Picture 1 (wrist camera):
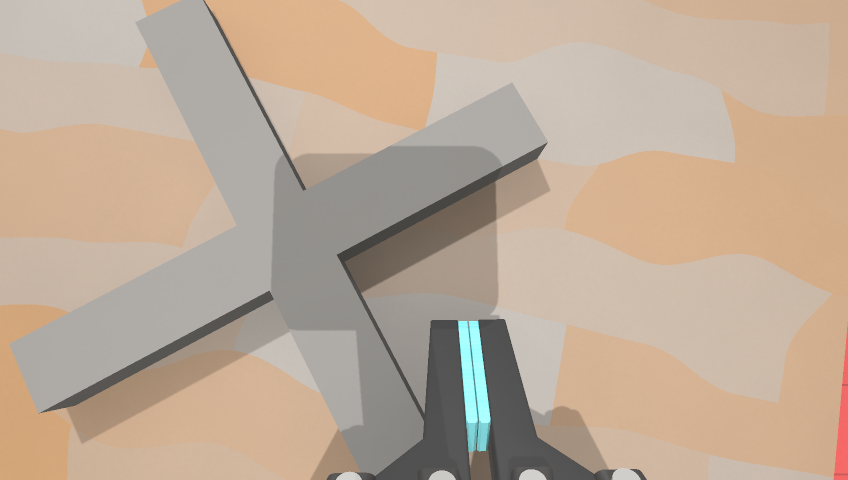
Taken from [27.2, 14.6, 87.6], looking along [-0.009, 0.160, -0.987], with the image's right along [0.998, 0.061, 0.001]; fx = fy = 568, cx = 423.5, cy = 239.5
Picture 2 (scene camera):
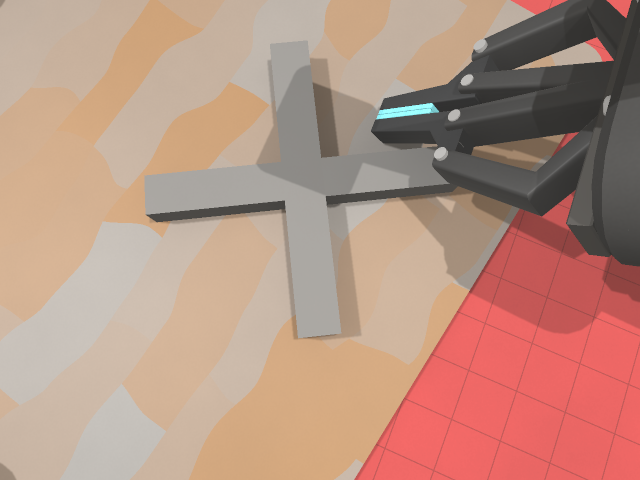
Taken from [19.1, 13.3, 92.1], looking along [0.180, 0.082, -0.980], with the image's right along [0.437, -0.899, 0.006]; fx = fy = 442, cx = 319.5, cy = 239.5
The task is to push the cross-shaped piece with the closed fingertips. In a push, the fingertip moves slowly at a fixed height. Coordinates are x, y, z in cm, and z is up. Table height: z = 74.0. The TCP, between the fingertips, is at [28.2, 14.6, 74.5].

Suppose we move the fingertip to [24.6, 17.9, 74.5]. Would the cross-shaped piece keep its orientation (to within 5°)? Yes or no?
No
